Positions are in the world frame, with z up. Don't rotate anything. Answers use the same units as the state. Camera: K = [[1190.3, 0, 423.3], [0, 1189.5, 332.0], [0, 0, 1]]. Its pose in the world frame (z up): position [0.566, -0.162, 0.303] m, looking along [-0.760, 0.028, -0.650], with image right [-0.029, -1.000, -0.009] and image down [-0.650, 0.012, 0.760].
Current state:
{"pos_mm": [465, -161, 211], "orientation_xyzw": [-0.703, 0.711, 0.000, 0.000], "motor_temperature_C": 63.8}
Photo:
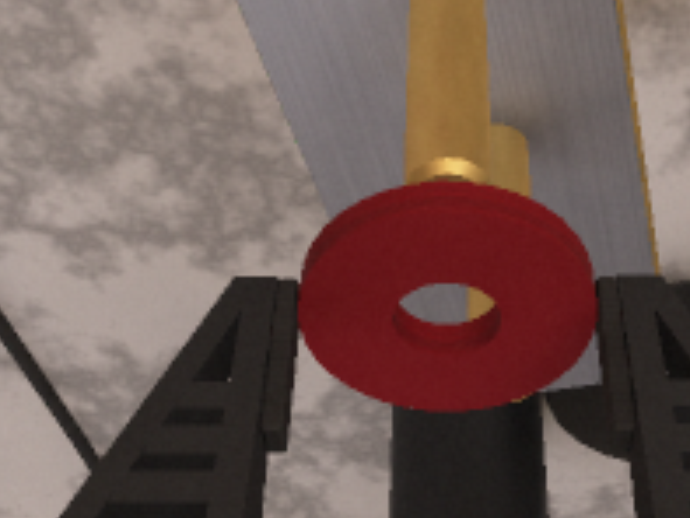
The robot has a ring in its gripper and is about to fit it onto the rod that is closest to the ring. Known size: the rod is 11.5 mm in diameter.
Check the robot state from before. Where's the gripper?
[465, -161, 211]
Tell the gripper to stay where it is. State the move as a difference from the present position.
[0, 0, 0]
